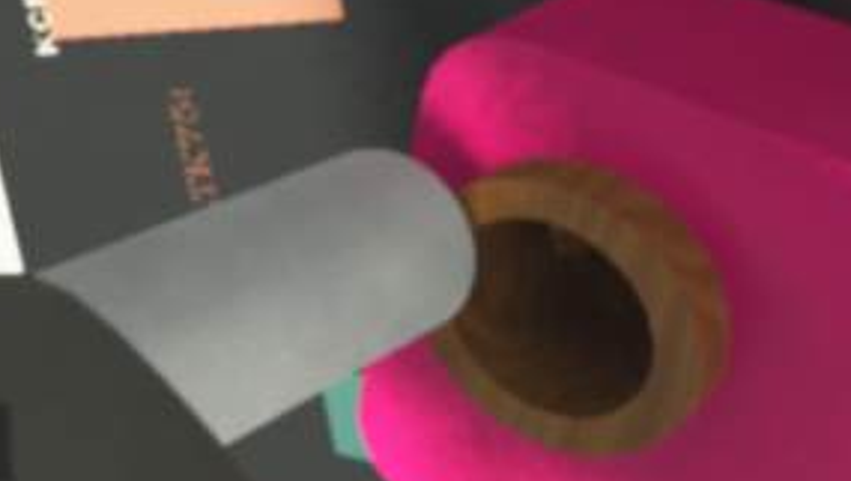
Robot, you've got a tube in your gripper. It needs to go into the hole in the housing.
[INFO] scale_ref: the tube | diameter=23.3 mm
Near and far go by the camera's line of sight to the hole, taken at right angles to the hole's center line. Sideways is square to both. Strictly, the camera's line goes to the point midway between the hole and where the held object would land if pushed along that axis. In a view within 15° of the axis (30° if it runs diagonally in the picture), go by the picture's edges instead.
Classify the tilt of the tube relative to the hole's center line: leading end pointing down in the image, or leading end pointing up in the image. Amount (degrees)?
down, 4 degrees
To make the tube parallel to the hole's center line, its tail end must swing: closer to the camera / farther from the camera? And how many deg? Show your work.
Leading end at (386, 239)
30 mm back along its center line: (235, 310)
If it were straight, that would be at (235, 334)
The difference has a component of 13.6 px closer to the camera
At about 6.07 px/mm, that's 13.6 / 6.07 = 2.2 mm
Its tail end leans asin(2.2 / 30) = 4° that way, so its leading end points farther from the camera
=> farther, 4 degrees
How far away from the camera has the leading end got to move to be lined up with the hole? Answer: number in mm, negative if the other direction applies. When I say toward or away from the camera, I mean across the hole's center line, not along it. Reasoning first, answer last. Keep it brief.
Leading end at (386, 239), hole at (543, 318)
Gap along the axis ≈ 2.5 mm
Pushed straight in, it lands at (397, 233)
Its miss has a component of 59.8 px farther from the camera
Scale that way ≈ 6.54 px/mm
Offset = 59.8 / 6.54 = 9.1 mm
=> -9.1
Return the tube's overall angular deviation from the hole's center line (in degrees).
6 degrees
